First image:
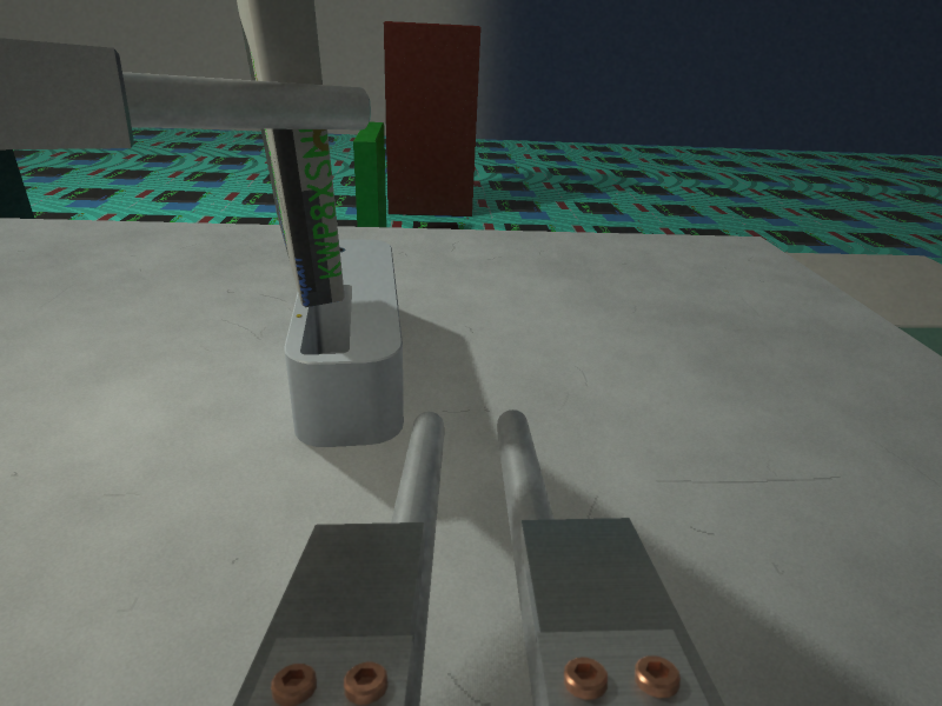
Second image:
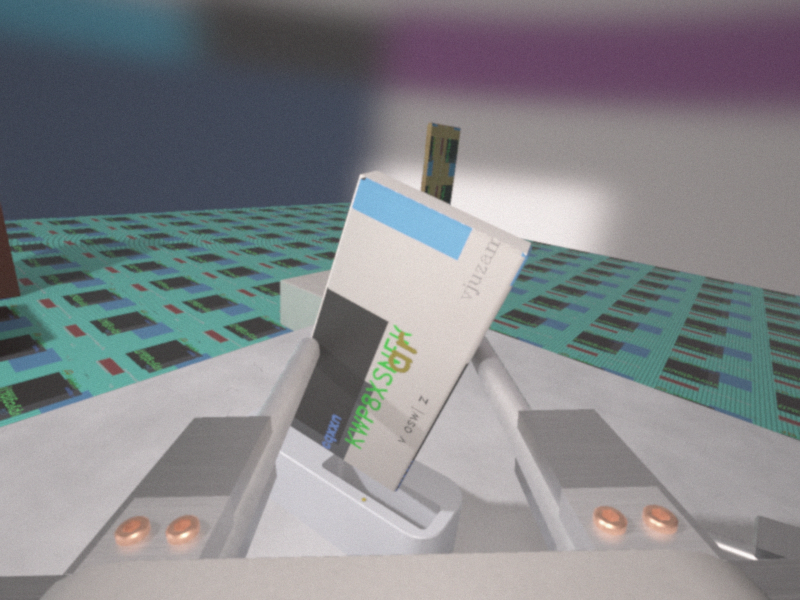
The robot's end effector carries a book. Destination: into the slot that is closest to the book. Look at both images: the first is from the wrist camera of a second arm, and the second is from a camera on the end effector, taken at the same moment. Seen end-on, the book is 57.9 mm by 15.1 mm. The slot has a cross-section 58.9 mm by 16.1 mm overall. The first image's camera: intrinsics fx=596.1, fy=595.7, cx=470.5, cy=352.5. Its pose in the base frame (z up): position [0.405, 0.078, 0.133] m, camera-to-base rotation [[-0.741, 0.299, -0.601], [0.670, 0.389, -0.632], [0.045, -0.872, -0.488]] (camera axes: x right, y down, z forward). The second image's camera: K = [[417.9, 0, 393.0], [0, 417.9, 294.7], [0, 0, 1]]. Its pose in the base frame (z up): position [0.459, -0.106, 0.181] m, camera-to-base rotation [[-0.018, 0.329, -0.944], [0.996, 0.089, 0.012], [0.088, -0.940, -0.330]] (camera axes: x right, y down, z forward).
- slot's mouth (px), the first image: [329, 315]
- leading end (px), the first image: [309, 256]
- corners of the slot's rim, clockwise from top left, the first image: [312, 285], [352, 284], [349, 353], [299, 355]
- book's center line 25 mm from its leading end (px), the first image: [300, 198]
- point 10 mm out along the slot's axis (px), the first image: [327, 290]
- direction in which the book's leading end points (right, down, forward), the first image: [-0.08, 0.68, 0.73]
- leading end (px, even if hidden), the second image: [345, 446]
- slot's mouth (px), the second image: [378, 485]
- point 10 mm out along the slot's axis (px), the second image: [380, 468]
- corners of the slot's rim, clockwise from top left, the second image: [319, 465], [341, 448], [443, 507], [424, 532]
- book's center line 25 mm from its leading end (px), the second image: [362, 408]
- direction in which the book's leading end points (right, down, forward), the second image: [-0.33, 0.81, 0.48]
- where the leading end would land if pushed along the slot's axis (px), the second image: [344, 478]
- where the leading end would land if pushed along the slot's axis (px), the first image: [313, 299]
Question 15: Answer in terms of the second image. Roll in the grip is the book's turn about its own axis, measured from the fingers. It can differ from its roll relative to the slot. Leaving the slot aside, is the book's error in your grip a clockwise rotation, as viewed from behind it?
Yes
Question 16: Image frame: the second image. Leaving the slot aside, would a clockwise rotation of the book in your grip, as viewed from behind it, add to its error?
Yes
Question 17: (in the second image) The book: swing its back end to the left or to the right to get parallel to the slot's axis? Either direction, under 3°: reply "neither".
left
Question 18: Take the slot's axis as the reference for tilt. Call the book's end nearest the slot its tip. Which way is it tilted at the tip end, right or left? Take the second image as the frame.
left
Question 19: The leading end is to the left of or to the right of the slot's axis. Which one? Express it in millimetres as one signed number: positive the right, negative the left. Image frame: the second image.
-16.1
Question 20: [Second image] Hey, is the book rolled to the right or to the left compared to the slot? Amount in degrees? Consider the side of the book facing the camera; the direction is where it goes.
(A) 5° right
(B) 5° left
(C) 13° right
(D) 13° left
C
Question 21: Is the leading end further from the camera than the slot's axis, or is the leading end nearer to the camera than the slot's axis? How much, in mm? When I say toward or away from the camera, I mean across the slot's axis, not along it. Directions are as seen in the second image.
3.0 mm further
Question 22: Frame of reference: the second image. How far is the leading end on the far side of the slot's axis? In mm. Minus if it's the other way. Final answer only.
3.0
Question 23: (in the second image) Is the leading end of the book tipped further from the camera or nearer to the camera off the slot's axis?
further
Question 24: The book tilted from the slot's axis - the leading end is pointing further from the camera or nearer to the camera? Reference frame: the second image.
further
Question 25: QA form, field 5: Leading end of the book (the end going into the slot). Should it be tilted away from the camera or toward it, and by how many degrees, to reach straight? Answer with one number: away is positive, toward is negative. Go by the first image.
-18°
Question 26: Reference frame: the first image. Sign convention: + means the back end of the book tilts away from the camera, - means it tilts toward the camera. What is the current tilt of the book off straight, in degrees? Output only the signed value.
-18
